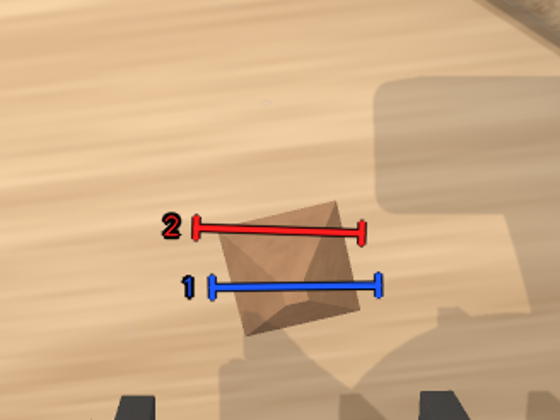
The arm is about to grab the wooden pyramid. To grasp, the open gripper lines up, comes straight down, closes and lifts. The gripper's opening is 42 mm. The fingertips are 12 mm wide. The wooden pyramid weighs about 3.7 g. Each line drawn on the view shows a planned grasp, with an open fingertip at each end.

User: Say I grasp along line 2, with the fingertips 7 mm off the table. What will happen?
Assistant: It slips out of the fingers as they lift.
